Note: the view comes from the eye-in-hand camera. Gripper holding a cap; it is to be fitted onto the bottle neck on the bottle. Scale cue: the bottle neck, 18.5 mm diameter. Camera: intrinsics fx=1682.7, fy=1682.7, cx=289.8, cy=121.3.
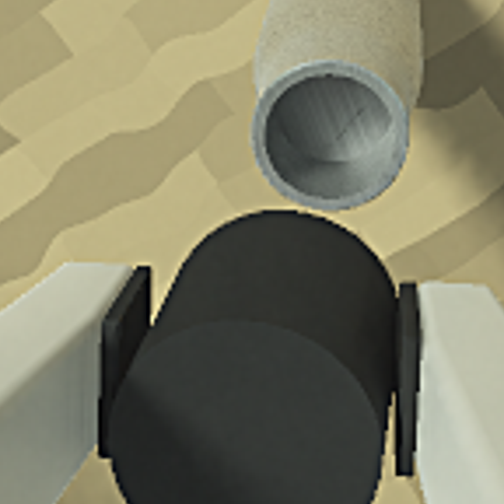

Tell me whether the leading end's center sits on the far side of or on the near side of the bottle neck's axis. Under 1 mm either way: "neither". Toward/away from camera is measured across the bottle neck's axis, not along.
far side
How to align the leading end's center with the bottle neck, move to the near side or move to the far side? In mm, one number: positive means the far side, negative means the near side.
-8.4
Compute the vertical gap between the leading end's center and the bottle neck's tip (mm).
33.9 mm
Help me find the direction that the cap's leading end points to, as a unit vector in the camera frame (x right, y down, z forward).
[0.12, -0.27, 0.96]
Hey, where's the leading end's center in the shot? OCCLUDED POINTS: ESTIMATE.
(285, 319)
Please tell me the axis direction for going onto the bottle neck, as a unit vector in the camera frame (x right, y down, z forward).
[0.06, -0.29, 0.96]
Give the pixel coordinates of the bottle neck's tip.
(329, 137)
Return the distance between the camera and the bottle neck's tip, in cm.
19.5 cm
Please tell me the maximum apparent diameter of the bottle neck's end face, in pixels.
160 px
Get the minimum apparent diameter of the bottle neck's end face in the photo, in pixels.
151 px
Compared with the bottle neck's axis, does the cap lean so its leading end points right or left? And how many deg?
right, 4°
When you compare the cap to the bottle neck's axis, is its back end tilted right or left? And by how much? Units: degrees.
left, 4°
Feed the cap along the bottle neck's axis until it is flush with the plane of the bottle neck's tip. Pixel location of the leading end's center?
(303, 202)
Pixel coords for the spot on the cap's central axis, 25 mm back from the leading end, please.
(248, 433)
